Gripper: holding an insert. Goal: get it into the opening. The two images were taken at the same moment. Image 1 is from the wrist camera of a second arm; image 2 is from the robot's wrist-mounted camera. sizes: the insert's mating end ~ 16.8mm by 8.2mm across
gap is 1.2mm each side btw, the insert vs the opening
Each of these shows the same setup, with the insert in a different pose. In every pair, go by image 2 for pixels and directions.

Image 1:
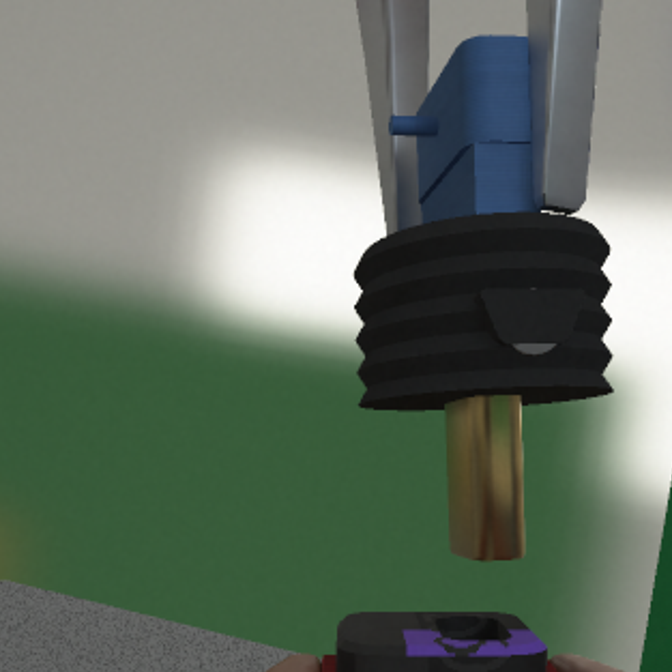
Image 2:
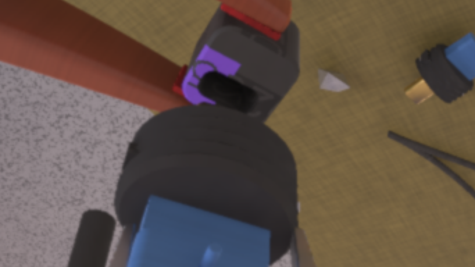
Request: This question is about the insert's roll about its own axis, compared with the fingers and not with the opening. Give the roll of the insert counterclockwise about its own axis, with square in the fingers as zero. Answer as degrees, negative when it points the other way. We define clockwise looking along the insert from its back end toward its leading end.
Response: -17

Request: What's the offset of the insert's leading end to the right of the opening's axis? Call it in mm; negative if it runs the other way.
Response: -0.7

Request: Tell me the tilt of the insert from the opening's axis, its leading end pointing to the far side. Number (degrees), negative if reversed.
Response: 2

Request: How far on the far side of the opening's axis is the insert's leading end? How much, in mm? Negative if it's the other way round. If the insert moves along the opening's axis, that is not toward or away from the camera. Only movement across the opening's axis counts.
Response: 2.0

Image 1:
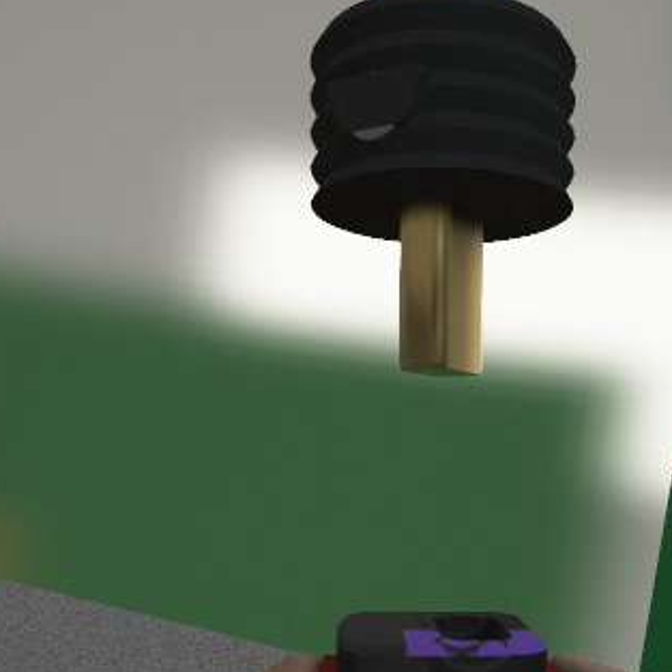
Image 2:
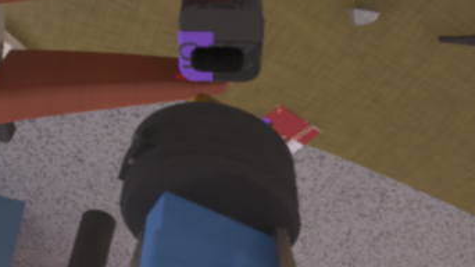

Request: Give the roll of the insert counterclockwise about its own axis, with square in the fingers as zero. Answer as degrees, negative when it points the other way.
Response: -29

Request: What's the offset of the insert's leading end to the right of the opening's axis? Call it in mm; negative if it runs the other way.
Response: -0.2

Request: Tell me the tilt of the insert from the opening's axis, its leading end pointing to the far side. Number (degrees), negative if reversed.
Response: 0

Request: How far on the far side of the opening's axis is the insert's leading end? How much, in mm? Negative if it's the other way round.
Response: -5.0

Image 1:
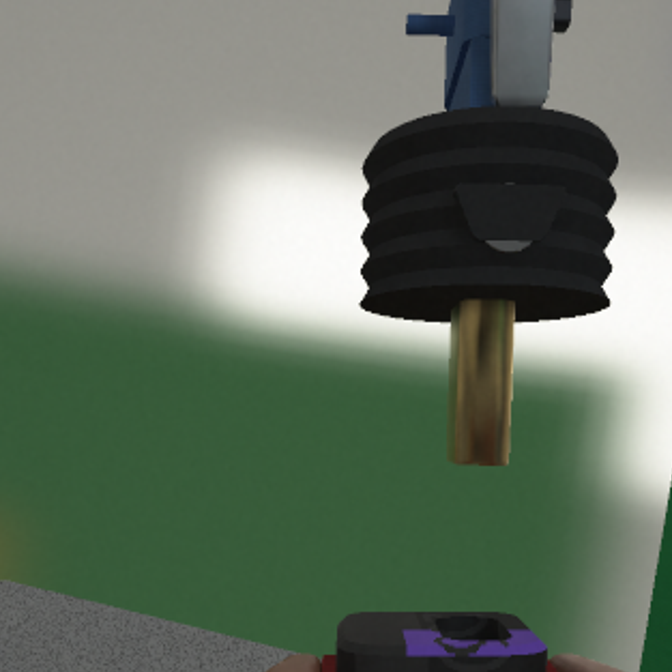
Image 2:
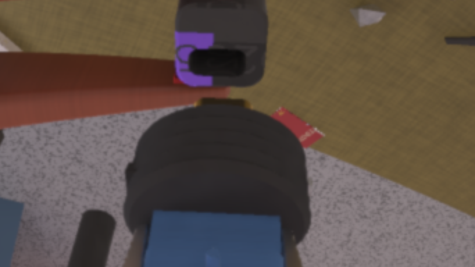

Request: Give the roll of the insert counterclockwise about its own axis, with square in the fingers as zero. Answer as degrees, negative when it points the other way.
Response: 0

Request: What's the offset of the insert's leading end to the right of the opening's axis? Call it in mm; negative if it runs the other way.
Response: 2.2

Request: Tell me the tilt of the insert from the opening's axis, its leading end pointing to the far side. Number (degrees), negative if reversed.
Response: -1

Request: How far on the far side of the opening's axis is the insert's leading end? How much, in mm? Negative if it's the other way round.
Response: 0.7

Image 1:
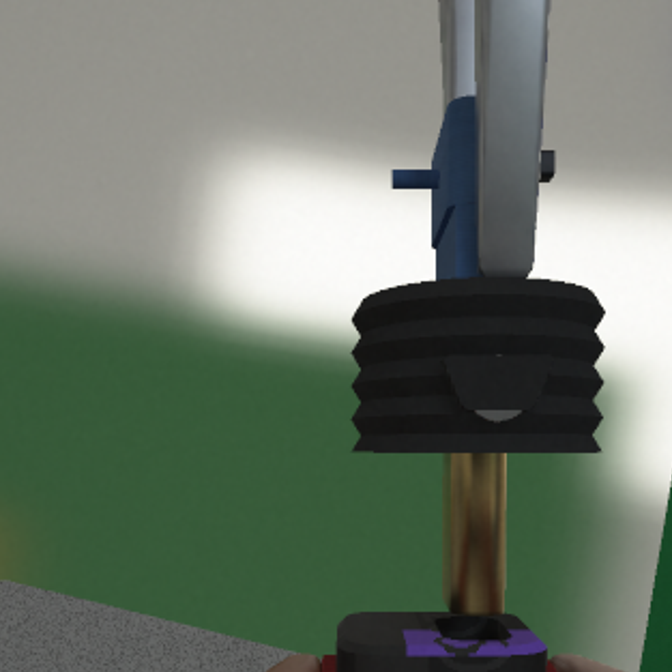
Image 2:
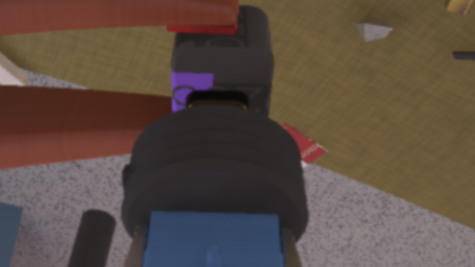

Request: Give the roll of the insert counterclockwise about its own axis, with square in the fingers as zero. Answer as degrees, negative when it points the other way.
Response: 0

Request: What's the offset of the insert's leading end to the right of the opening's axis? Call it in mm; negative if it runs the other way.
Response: 0.0

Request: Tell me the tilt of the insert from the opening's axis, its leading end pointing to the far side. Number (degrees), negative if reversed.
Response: 0

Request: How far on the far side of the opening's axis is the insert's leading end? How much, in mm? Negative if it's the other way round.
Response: 0.0

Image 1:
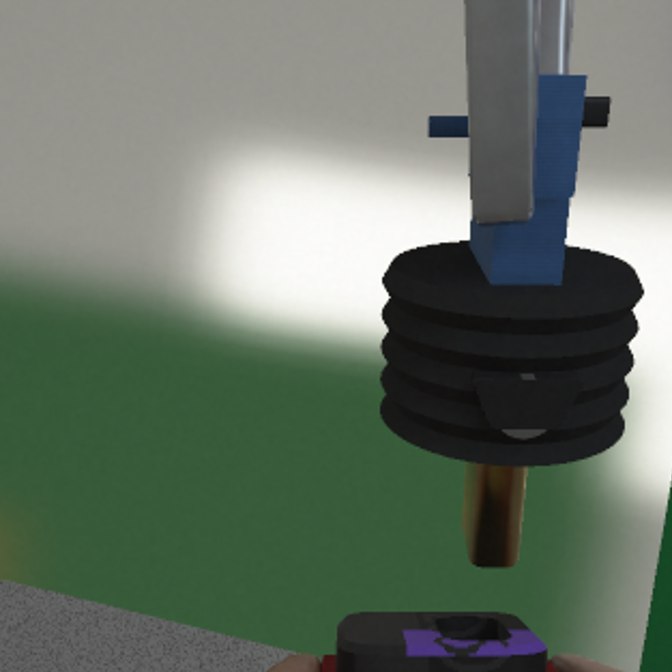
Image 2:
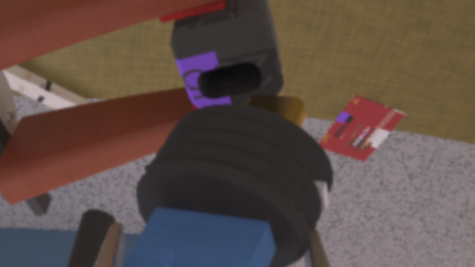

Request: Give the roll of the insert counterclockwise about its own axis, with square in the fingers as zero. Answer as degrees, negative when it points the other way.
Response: 17

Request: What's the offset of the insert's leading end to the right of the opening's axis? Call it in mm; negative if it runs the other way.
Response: 13.3

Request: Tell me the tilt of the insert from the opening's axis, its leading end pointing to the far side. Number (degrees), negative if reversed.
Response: -4

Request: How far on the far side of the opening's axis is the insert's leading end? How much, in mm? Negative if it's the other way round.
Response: 2.1
